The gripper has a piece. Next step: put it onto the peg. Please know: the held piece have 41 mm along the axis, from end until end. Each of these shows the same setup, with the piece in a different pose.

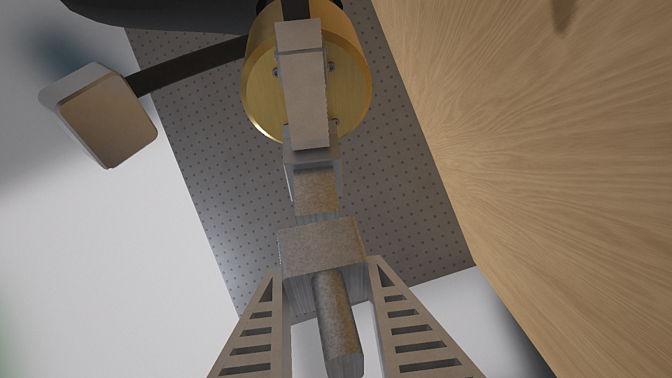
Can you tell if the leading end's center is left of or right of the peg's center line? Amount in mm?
left, 1 mm

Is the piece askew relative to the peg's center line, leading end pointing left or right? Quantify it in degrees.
left, 6°

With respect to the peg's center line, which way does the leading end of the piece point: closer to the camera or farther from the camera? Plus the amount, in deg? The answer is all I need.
closer, 1°
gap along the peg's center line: 12 mm

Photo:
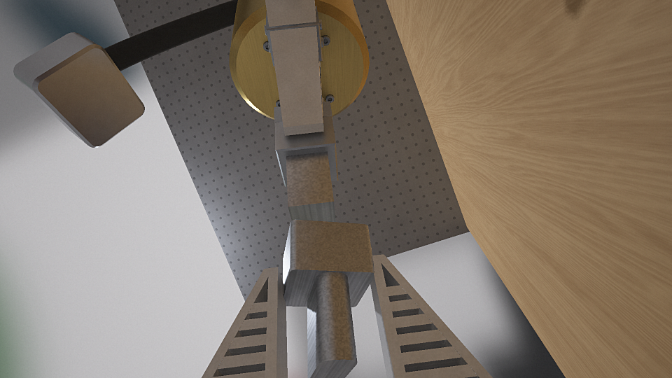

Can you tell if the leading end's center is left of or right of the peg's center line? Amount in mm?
right, 3 mm

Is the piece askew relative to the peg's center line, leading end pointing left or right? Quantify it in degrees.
right, 2°

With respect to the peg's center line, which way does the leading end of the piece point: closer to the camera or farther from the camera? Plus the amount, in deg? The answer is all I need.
farther, 3°
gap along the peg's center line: 13 mm
